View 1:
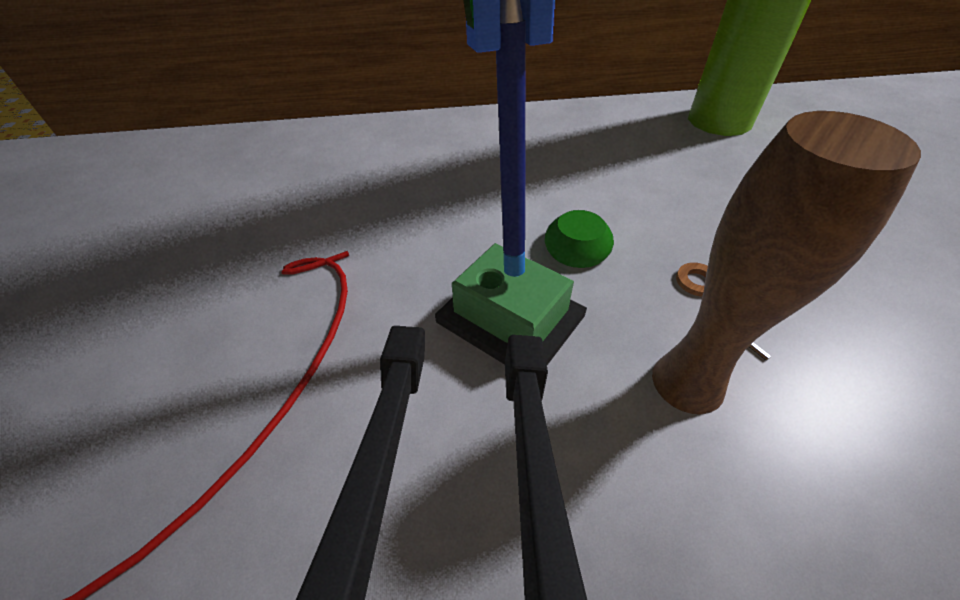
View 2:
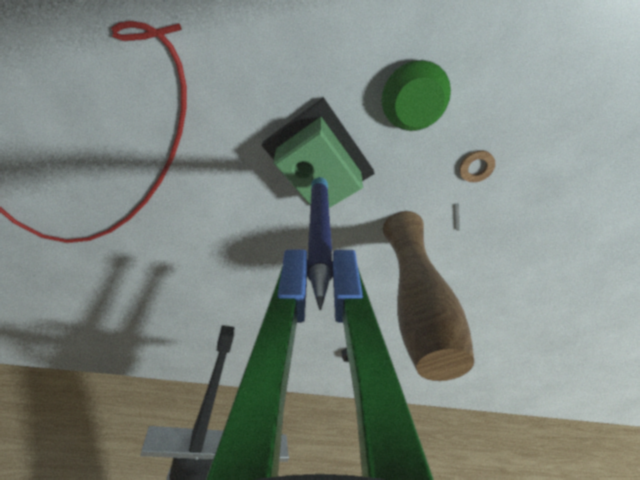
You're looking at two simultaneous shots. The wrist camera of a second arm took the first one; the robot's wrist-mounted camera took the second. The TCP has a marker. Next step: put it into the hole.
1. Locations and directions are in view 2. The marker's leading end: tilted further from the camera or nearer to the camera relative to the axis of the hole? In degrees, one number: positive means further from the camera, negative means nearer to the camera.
10
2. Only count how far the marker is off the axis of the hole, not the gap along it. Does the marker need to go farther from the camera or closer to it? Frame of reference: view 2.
Closer to the camera, by 6.2 mm.
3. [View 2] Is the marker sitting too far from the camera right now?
Yes
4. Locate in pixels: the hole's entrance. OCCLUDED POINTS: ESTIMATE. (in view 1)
(490, 278)
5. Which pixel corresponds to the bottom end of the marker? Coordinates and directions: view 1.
(514, 271)
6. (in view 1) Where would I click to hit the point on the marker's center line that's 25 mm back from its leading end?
(513, 233)
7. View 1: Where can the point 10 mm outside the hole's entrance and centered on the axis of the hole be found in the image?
(490, 266)
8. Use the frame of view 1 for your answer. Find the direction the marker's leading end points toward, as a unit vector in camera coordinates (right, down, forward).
[0.06, 0.78, 0.63]
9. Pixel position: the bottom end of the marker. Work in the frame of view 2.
(319, 184)
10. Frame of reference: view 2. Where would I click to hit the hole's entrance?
(303, 170)
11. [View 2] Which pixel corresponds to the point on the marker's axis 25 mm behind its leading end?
(319, 196)
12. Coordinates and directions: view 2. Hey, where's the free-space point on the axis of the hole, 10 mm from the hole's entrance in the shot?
(302, 177)
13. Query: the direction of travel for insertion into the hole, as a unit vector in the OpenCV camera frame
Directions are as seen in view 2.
[0.00, -0.62, 0.78]
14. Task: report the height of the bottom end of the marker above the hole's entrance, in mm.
8.5
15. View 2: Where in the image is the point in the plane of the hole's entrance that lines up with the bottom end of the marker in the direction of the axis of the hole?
(319, 178)
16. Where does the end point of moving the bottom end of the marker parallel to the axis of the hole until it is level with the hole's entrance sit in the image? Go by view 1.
(513, 281)
